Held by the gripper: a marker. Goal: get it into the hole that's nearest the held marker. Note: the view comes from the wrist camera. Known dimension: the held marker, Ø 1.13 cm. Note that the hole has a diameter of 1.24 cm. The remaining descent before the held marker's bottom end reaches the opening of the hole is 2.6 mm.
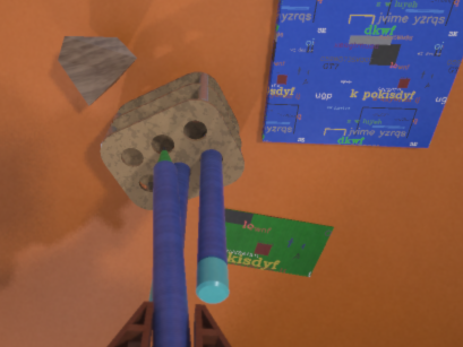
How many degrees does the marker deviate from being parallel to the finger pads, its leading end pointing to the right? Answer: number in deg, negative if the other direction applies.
-6

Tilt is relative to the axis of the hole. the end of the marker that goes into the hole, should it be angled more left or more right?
right

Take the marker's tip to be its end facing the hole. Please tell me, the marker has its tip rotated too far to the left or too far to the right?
Too far to the left.
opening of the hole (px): (162, 144)
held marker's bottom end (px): (164, 147)
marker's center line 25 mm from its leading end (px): (165, 177)
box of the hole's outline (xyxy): [151, 134, 174, 154]
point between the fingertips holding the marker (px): (174, 309)
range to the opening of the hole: 19.8 cm
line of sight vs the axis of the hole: 32 degrees
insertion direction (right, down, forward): [0.06, -0.48, 0.88]
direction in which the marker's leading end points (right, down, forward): [-0.07, -0.51, 0.86]
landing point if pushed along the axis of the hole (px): (164, 144)
